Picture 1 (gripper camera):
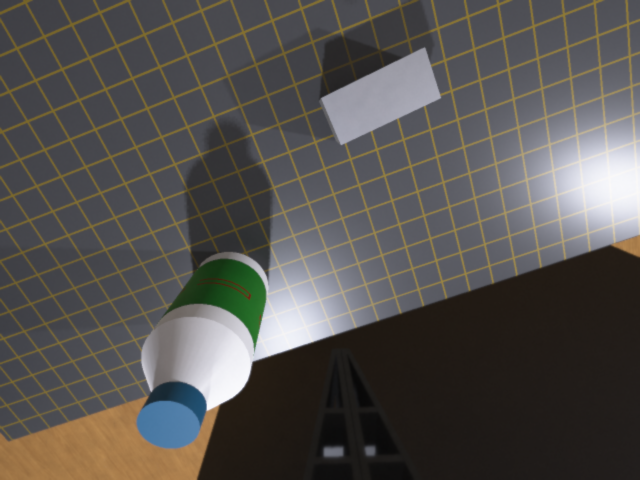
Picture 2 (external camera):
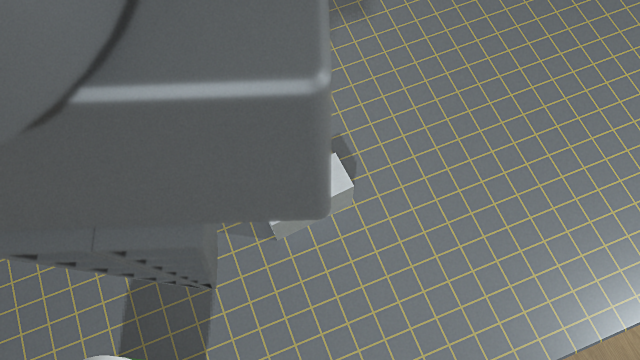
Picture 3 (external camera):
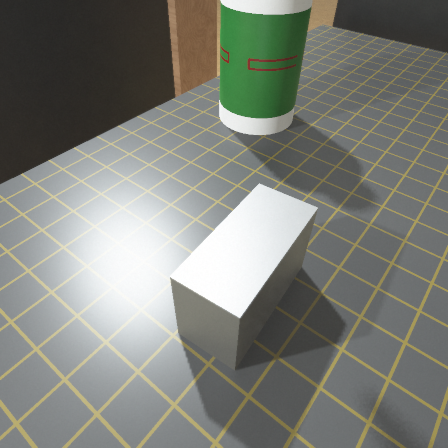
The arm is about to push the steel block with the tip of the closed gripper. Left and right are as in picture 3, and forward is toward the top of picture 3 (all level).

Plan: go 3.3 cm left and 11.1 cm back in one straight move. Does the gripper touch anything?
No
